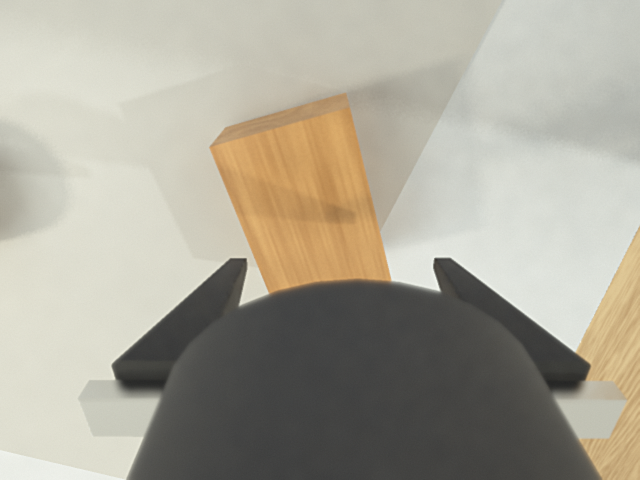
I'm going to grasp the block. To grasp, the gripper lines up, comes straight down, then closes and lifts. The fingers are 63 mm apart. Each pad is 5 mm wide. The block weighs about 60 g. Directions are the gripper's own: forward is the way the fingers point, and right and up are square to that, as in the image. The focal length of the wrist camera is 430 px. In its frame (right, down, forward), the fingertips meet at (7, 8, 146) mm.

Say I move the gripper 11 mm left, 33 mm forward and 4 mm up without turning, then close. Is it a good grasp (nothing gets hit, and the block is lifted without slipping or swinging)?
Yes

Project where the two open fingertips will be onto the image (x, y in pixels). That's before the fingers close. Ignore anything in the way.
(232, 211) and (389, 211)
